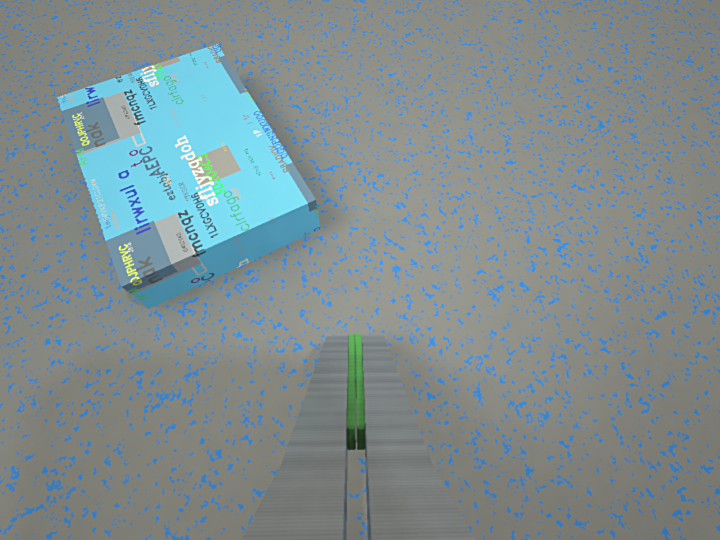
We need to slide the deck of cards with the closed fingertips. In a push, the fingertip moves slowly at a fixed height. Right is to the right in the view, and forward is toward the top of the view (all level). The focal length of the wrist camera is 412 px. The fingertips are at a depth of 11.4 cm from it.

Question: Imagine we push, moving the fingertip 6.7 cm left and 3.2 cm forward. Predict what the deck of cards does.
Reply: It slides, and turns clockwise by about 20° (seen from above).
